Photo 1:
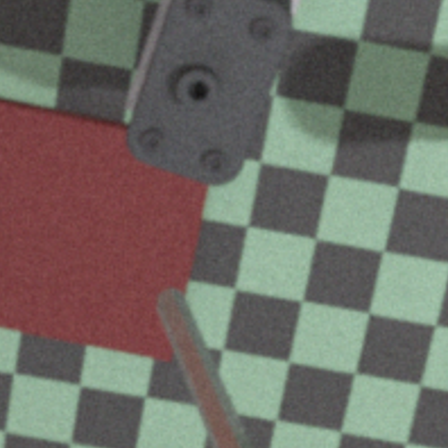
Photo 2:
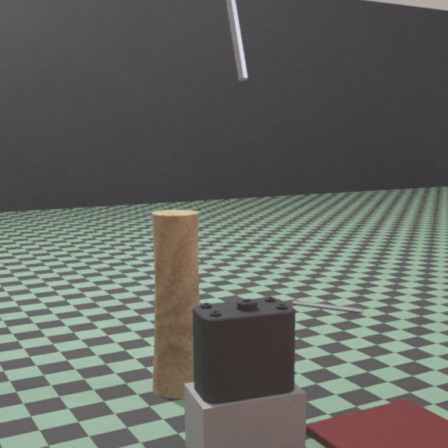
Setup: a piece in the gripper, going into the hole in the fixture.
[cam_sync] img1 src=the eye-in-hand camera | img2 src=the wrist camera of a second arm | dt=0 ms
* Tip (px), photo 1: [169, 300]
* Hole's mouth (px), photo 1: [197, 91]
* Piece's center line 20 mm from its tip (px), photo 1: [206, 386]
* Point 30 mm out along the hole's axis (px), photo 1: [185, 143]
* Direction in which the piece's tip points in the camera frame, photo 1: [-0.26, -0.29, 0.92]
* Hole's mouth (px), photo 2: [247, 300]
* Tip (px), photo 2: [243, 79]
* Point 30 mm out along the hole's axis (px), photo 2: [246, 227]
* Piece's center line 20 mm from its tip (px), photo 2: [235, 28]
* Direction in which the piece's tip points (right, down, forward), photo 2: [0.16, 0.99, -0.05]
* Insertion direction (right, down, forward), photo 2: [-0.01, 0.98, 0.18]
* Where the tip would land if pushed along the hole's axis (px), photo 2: [243, 299]
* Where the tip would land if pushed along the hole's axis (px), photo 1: [209, 92]
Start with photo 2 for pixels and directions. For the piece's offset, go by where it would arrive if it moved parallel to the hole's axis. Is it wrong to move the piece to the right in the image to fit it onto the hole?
No
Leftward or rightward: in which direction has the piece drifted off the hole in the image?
Leftward
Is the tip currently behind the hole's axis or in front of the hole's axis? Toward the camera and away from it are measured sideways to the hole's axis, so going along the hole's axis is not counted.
Behind
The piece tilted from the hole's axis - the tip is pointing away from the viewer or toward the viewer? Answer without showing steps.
Toward
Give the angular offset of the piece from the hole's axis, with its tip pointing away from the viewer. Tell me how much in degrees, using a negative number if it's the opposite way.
-14
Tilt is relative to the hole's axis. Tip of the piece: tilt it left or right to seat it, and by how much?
Left by 9°
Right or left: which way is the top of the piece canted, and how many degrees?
Left, 9 degrees
